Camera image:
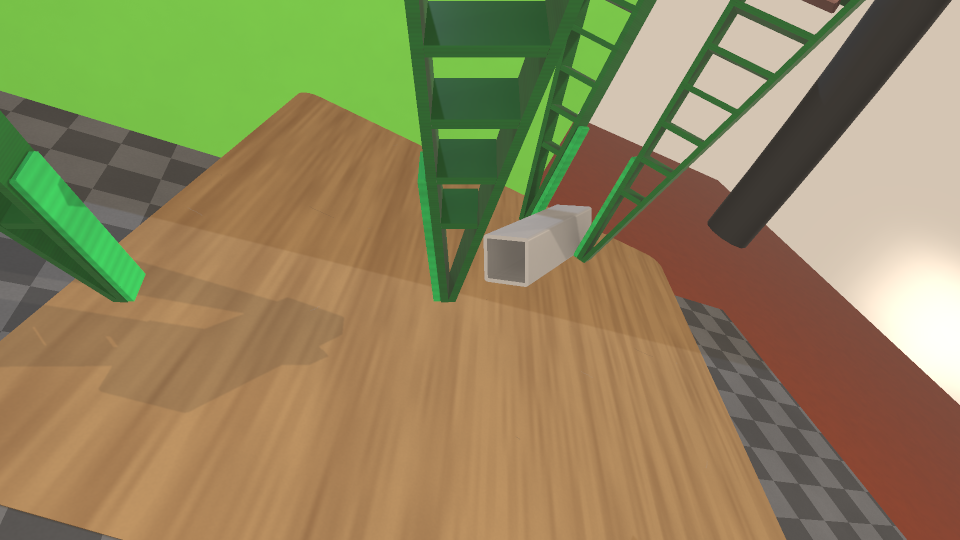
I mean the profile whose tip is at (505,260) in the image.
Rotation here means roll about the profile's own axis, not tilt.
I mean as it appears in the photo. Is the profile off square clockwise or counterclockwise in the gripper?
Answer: counterclockwise
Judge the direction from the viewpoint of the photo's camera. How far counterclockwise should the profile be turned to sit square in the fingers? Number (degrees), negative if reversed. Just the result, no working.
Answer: -28.3
